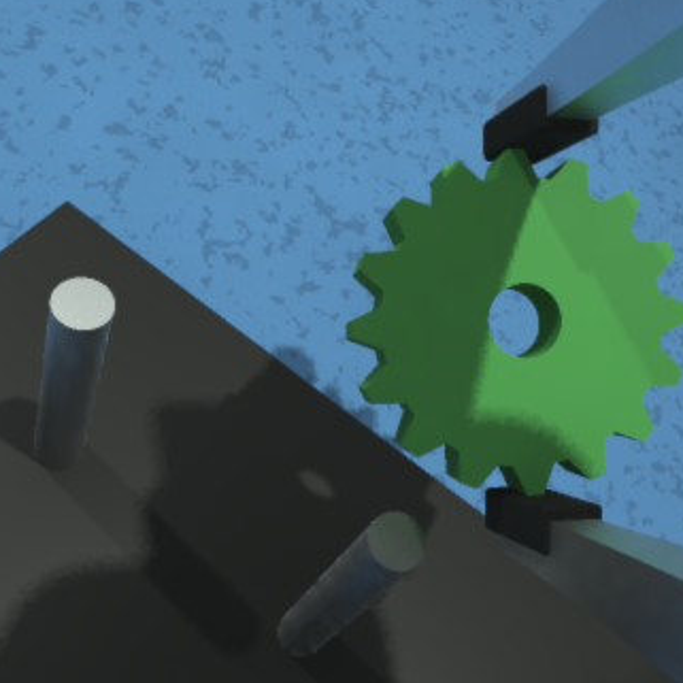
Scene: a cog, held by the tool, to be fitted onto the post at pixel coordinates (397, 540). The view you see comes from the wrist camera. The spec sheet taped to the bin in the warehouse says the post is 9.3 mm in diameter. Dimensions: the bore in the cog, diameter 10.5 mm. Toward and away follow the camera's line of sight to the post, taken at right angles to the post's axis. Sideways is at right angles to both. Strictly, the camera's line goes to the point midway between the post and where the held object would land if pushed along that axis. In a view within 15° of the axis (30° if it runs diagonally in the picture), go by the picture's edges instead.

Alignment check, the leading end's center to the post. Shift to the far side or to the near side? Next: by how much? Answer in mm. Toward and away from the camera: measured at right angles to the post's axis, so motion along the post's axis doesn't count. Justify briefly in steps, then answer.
Leading end at (505, 323), post at (397, 540)
Gap along the axis ≈ 22.5 mm
Pushed straight on, it lands at (448, 390)
Its miss has a component of 143.8 px to the far side
Scale that way ≈ 5.35 px/mm
Offset = 143.8 / 5.35 = 26.9 mm
Answer: Near side, 26.9 mm
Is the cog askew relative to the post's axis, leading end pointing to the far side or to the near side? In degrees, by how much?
Far side, 30°
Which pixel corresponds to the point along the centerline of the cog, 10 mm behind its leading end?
(522, 321)
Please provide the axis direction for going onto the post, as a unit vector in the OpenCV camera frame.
[-0.37, 0.51, 0.78]
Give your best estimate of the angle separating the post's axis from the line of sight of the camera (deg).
27°
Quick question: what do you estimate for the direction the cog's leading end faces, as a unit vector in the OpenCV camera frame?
[-0.17, 0.05, 0.98]
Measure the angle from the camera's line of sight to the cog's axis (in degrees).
14°
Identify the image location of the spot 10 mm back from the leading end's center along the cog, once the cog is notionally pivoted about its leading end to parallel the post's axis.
(535, 289)
